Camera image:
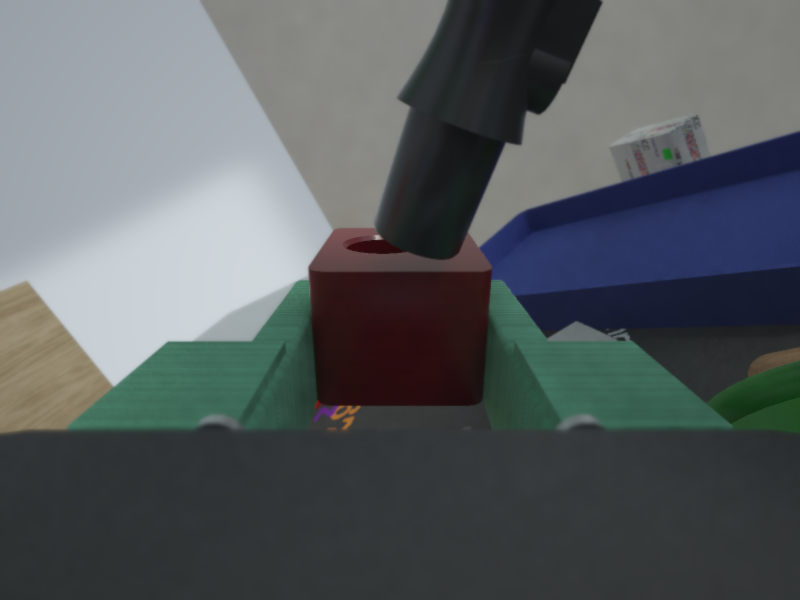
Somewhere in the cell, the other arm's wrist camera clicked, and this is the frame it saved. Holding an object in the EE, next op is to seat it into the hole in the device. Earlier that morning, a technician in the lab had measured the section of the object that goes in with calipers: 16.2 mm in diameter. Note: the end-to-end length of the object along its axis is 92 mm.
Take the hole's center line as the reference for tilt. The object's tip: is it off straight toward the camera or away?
Away, by 8.9°.
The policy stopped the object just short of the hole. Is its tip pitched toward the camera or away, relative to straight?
Its tip is pitched away from the camera.
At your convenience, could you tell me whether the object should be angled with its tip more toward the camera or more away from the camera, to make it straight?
Toward
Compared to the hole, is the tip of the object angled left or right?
Left.
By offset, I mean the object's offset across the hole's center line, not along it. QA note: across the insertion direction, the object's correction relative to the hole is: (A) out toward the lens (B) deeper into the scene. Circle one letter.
B
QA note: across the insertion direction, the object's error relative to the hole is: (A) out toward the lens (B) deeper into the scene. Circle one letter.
A
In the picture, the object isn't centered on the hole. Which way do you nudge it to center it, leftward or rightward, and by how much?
Leftward, 6.3 mm
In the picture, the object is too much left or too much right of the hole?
Too much right
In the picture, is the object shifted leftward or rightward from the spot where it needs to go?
It's shifted rightward.
